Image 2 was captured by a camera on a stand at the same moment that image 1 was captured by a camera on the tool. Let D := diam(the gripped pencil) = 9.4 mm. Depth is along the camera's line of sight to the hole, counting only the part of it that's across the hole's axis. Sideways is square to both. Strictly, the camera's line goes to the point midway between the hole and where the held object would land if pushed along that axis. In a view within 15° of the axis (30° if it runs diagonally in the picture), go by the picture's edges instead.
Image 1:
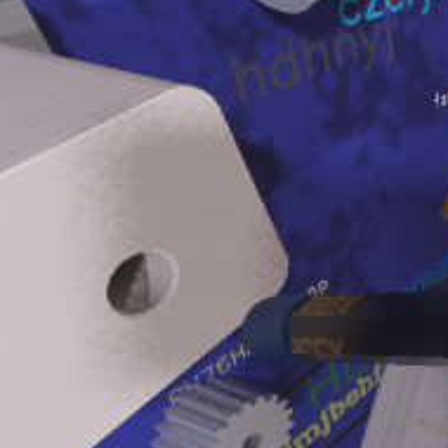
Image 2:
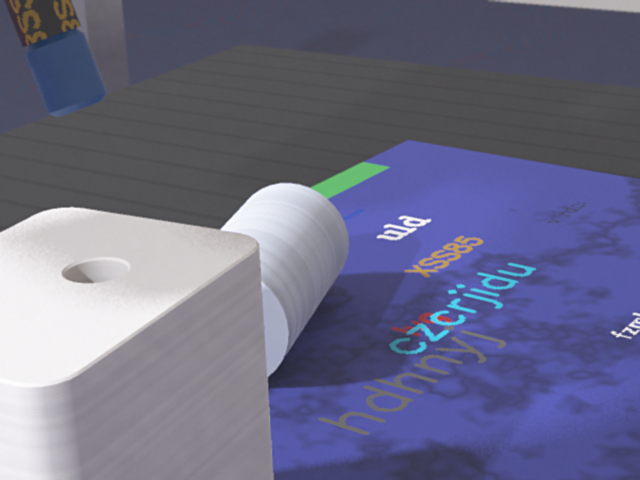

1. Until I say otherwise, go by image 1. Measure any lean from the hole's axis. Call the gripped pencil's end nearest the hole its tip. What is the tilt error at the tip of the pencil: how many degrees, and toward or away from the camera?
17° away from the camera
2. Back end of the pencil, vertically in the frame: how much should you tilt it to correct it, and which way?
10°, down
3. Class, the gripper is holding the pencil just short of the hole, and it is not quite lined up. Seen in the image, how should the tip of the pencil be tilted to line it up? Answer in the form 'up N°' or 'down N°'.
up 10°
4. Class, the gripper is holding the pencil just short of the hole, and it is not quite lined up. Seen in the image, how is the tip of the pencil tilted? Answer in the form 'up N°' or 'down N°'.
down 10°
